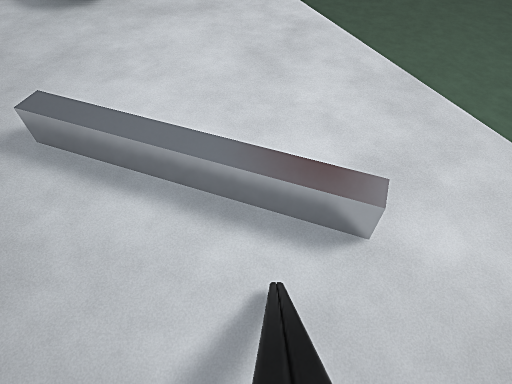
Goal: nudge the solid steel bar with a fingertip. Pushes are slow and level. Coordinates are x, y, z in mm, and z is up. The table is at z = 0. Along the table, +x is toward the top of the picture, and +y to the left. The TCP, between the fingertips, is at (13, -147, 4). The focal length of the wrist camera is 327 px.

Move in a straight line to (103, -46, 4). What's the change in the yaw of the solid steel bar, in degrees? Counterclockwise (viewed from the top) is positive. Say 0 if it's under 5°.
-6

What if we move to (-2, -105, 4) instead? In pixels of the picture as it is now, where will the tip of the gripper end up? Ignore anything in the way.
(172, 322)

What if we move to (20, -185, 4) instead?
(363, 270)

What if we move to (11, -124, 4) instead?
(221, 290)

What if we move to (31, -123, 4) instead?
(222, 247)
